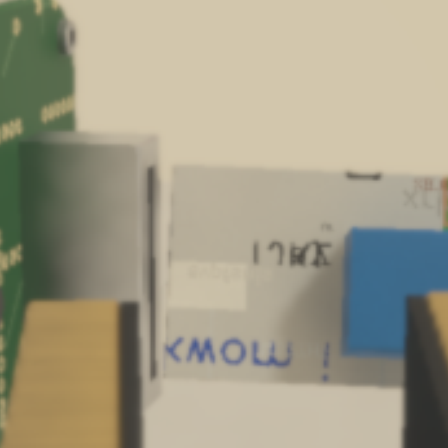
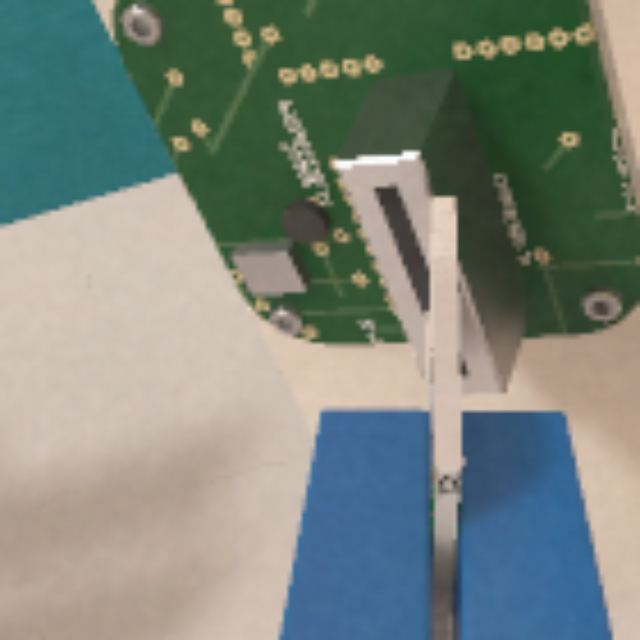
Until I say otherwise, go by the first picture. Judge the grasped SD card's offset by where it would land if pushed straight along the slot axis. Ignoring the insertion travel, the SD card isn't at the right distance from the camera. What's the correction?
Bring it closer to the camera.
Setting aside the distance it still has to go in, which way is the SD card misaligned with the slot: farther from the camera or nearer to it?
Farther
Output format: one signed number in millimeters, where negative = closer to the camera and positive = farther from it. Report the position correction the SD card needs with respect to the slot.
-2.0
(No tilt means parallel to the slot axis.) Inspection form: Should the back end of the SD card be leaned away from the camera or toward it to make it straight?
The back end should be leaned 15° toward the camera.
